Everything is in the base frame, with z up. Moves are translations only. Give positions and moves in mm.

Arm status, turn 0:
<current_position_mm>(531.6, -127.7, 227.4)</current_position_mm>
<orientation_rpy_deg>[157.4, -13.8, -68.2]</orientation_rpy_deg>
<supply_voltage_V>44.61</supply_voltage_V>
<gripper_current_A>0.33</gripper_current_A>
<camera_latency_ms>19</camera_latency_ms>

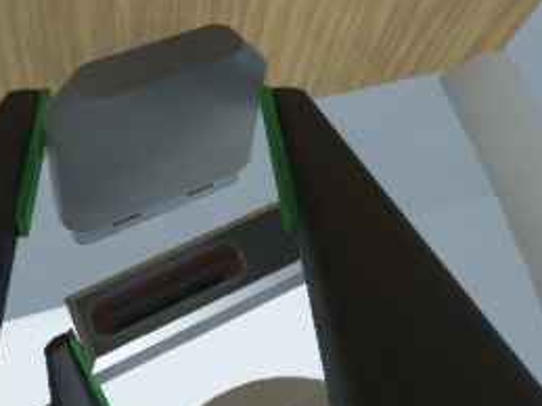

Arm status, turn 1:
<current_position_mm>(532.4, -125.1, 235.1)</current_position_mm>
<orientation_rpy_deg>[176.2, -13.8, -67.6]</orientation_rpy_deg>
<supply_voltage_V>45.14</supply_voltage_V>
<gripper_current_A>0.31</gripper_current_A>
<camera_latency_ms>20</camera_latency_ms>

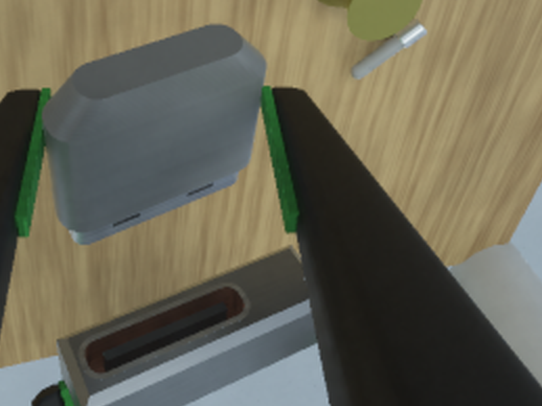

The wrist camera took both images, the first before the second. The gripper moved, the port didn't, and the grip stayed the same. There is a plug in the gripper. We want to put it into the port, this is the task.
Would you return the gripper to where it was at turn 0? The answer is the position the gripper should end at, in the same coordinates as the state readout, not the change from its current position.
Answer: (531.6, -127.7, 227.4)

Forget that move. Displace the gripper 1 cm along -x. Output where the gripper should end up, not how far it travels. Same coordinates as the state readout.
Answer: (522.4, -125.1, 235.1)
